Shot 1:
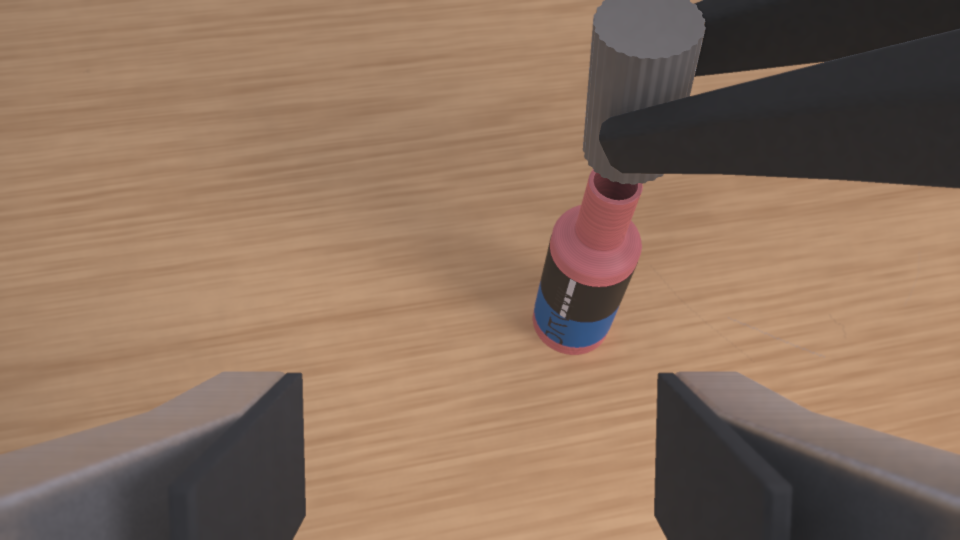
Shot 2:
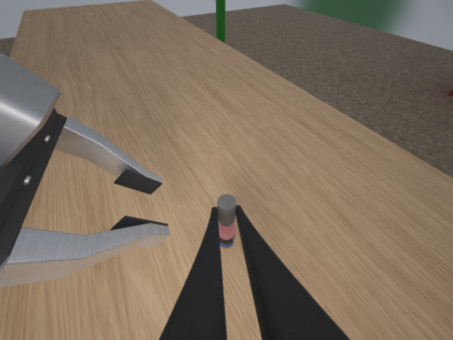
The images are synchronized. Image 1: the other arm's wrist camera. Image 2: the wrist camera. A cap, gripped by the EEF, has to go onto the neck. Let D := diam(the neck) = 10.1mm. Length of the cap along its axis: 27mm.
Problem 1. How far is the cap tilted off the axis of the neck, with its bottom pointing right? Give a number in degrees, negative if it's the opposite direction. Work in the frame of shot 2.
0.6
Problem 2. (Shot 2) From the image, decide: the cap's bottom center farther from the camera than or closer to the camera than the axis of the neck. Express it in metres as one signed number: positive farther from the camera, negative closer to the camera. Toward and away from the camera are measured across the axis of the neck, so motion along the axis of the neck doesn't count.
-0.0004
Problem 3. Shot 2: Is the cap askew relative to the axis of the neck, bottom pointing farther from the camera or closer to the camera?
Closer
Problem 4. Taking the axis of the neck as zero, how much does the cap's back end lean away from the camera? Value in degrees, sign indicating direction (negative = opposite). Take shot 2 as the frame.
6.7
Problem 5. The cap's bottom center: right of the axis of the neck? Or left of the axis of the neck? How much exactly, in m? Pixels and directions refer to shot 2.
0.0006 m left
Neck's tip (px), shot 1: [615, 182]
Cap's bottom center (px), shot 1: [629, 149]
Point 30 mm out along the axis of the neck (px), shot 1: [656, 57]
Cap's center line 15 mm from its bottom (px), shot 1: [639, 83]
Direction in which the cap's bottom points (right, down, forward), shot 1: [0.05, 0.56, 0.83]
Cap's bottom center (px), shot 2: [226, 218]
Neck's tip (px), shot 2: [226, 222]
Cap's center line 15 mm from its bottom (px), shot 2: [226, 209]
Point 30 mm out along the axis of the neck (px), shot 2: [227, 208]
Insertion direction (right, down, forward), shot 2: [-0.02, 0.63, 0.78]
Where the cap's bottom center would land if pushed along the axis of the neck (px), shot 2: [226, 223]
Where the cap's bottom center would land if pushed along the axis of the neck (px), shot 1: [617, 185]
